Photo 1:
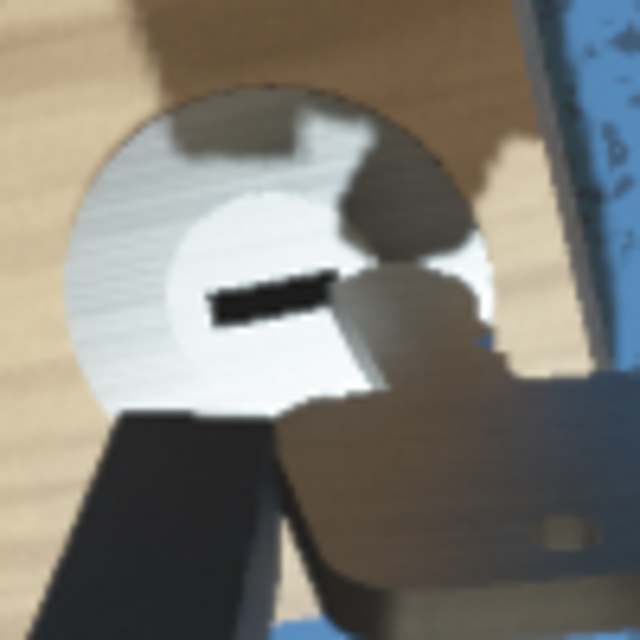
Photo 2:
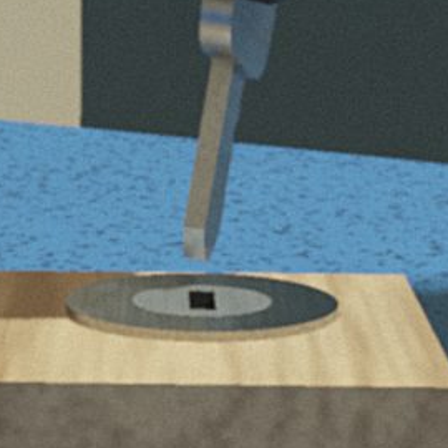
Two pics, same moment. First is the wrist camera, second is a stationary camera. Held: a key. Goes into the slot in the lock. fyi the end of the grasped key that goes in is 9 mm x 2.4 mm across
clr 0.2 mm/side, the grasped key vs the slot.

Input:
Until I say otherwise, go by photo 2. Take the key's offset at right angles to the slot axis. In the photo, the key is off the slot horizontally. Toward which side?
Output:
The left side

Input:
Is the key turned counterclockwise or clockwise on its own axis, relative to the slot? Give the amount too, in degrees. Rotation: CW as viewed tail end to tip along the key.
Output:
13° clockwise

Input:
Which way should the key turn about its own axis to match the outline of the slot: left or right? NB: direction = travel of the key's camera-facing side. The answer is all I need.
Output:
Right

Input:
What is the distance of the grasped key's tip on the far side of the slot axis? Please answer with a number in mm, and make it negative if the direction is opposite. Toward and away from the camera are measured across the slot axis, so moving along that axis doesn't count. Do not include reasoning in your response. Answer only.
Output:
8.2

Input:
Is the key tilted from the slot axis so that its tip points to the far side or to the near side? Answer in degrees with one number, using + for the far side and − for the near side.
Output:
-15

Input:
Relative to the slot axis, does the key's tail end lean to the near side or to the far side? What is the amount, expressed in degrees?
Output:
15° to the far side

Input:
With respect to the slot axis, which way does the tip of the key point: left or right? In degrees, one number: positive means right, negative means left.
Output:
-9

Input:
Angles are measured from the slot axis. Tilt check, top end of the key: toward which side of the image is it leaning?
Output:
Right

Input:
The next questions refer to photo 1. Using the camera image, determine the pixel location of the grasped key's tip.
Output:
(388, 279)

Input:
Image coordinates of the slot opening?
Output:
(276, 299)

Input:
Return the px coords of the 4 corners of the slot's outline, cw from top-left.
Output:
(204, 292), (338, 266), (348, 305), (213, 331)

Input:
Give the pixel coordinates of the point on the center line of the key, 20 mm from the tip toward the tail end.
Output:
(460, 397)

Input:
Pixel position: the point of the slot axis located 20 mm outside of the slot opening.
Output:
(239, 386)

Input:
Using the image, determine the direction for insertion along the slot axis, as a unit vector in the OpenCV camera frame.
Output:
[0.01, -0.05, 1.00]

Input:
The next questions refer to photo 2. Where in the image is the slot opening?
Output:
(201, 300)

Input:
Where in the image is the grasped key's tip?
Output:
(196, 258)

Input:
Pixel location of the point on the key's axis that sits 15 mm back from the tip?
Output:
(219, 126)

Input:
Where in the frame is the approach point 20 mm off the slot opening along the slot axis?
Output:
(205, 115)

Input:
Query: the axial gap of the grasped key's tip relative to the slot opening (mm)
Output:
2.9

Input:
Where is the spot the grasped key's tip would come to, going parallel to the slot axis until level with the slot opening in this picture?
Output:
(196, 284)

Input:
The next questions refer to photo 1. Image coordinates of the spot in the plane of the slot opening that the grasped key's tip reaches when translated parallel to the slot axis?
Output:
(391, 268)
